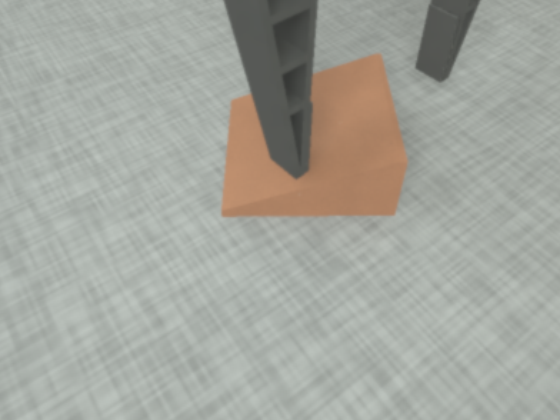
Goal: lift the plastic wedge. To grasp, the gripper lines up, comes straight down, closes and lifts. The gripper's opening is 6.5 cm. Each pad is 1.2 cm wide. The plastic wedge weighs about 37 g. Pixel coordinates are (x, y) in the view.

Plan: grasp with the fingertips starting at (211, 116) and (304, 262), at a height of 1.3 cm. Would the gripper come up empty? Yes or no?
Yes
